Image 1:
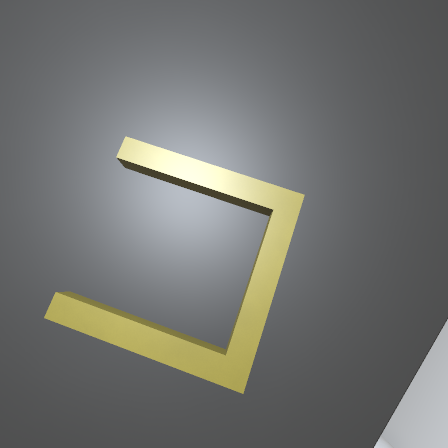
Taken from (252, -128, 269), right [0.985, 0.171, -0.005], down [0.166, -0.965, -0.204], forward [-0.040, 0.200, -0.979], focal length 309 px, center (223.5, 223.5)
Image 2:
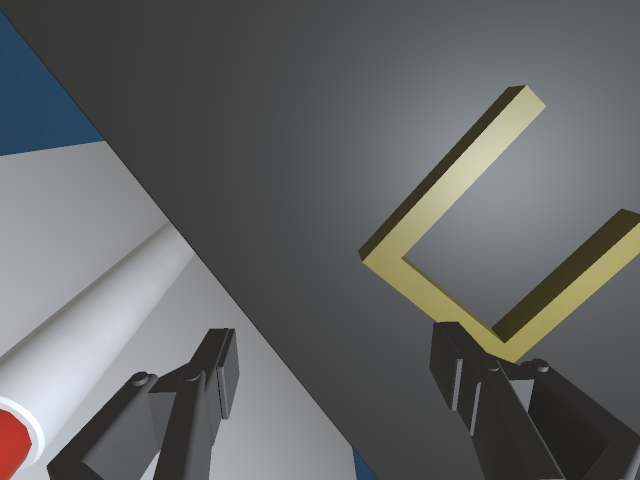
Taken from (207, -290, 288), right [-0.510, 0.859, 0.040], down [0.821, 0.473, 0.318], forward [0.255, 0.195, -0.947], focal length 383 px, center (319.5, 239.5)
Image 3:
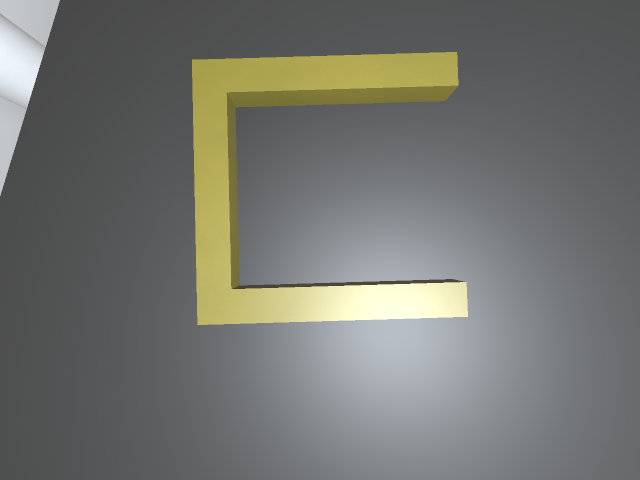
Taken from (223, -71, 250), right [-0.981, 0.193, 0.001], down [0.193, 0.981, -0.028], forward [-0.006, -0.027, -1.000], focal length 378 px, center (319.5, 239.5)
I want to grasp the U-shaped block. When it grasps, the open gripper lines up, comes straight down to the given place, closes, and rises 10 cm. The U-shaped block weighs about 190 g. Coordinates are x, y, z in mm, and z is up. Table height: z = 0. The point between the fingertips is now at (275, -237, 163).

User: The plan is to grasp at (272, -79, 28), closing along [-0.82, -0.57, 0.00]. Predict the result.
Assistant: The fingers miss it, and close on air.
